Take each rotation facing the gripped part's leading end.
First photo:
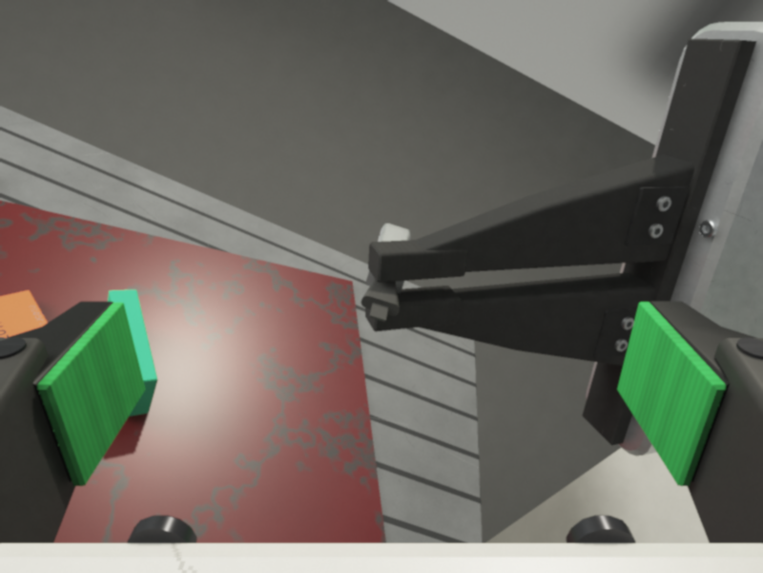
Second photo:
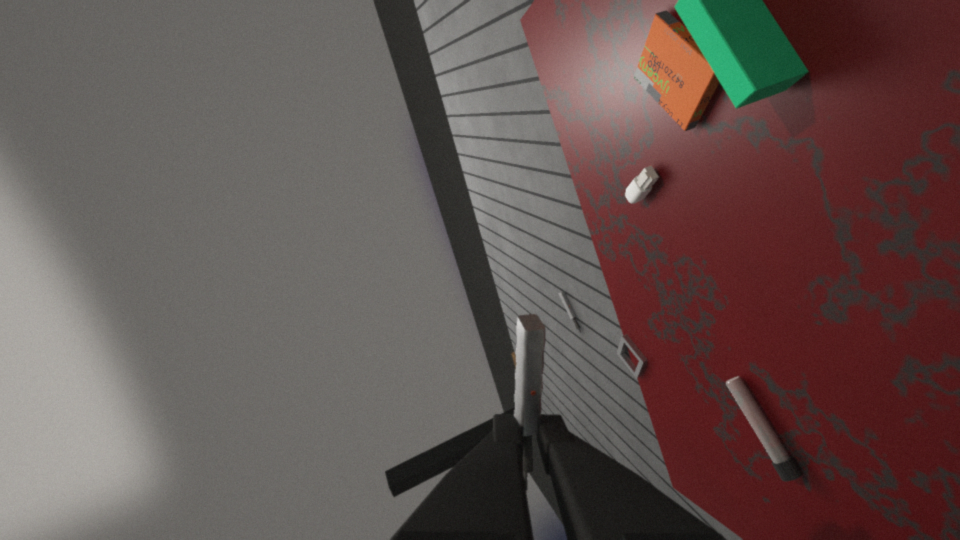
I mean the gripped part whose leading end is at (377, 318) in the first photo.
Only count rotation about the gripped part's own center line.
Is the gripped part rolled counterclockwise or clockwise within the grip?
Clockwise
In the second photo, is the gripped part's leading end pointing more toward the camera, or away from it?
Away
